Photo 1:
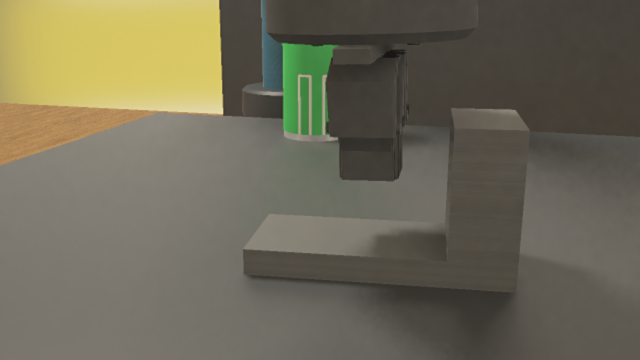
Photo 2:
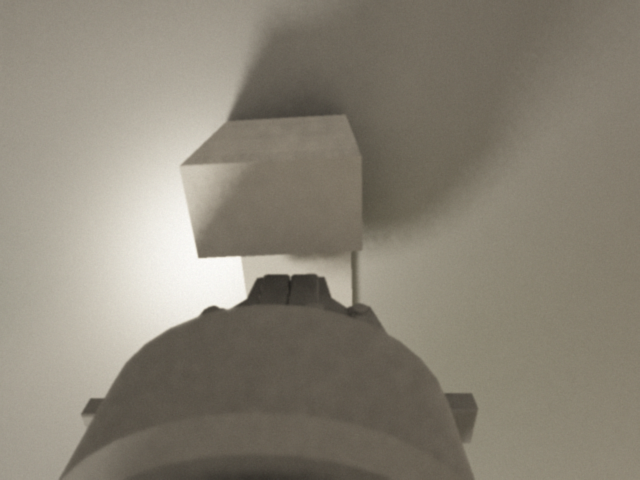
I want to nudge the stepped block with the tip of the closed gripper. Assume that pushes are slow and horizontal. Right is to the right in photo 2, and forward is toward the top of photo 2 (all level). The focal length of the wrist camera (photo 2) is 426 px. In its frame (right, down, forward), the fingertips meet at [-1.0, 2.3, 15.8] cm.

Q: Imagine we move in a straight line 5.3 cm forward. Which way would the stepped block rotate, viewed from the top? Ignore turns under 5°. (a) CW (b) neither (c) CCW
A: b
